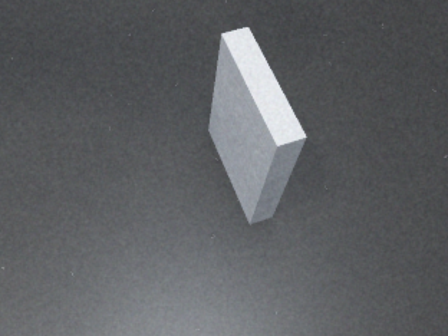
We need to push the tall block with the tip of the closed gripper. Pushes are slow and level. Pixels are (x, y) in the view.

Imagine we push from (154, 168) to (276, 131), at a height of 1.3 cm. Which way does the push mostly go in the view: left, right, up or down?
right

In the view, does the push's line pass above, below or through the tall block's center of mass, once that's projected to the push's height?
Above it

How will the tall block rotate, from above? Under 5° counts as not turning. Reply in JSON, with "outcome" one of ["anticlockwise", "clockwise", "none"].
{"outcome": "clockwise"}
